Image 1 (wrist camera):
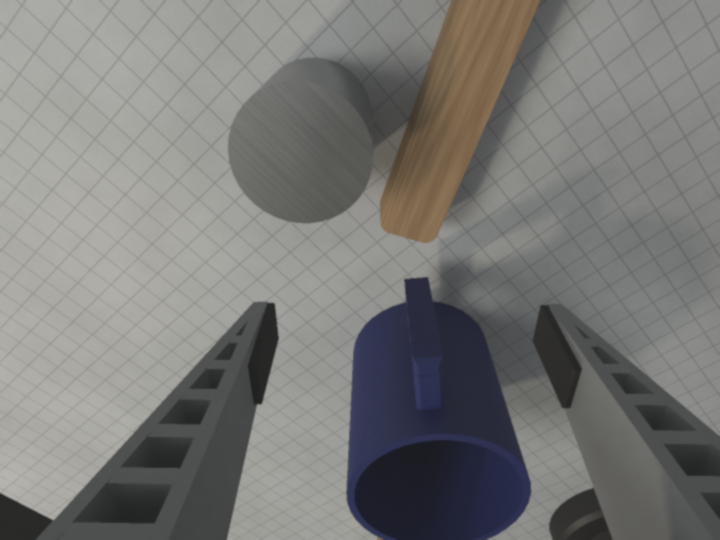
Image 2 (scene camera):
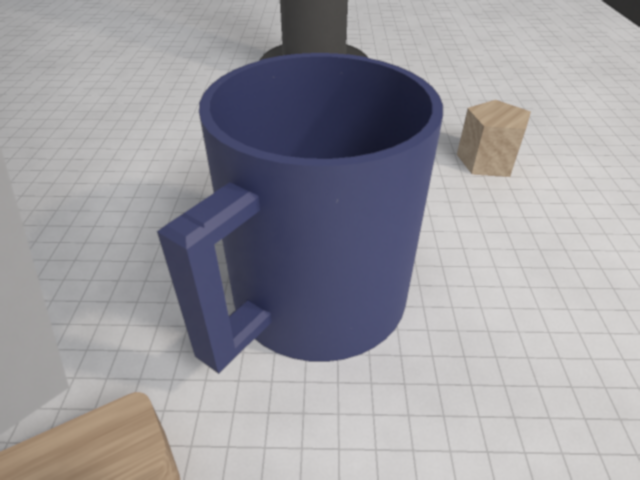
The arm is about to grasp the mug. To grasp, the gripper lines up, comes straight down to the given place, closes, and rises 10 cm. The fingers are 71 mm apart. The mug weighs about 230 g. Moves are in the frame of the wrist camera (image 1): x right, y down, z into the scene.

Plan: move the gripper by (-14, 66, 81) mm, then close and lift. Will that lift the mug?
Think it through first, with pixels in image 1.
Open fingertips: (277, 451) and (439, 454)
Their height above the table: 84 mm
Way in: clear.
The fingers overlap it by 10 mm from their tips.
Width at the pads: 8 mm
Once gripped, the pads press on it about 5° from head-on.
Weight: about 230 g
Center of mass: (425, 397), 35 mm horizontally from the middle of where it's gripped
The pads can hold that.
Answer: Yes

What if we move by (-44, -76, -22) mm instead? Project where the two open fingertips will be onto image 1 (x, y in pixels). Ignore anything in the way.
(70, 4) and (376, 3)

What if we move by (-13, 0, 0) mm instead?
(231, 320) and (489, 322)
